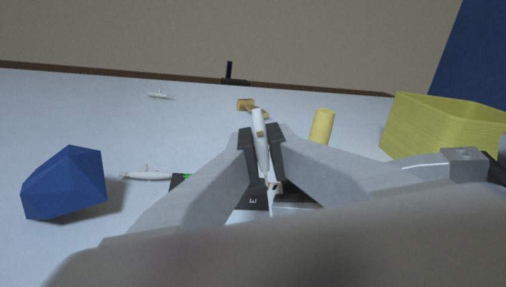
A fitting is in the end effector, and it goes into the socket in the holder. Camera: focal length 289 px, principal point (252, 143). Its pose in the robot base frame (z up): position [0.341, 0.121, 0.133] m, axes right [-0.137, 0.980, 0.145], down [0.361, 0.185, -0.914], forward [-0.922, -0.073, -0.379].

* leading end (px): (266, 184)
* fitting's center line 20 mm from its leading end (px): (261, 147)
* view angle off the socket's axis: 61 degrees
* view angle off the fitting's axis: 64 degrees
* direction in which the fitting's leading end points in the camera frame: [0.14, 0.94, 0.31]
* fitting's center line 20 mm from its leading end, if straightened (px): (262, 147)
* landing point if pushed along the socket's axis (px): (267, 192)
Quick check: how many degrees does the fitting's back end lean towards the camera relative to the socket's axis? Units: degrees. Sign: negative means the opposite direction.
-2
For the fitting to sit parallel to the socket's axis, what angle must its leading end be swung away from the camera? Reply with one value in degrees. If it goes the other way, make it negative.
2
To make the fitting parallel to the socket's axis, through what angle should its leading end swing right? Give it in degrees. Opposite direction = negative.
-1
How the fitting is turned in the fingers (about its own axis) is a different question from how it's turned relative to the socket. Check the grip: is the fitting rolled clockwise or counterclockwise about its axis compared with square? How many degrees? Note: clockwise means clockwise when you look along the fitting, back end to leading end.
Can't tell exactly from this view: probably between 7 degrees clockwise and 38 degrees counterclockwise. A closer look or another angle would help.
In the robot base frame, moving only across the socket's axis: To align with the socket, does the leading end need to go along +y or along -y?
+y
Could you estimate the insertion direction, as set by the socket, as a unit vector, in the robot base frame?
[0.00, 0.27, -0.96]
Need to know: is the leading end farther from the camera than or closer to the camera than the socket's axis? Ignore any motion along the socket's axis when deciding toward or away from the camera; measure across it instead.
closer
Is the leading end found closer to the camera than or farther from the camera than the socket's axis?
closer
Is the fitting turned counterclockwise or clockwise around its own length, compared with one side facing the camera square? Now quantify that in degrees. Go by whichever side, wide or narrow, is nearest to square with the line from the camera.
Unclear from this view: probably between 35 degrees clockwise and 10 degrees counterclockwise. A closer look or another angle would help.
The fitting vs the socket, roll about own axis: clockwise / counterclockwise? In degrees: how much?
Hard to tell from this view: somewhere between 15 degrees clockwise and 31 degrees counterclockwise. I'd look again from closer, or from another side.
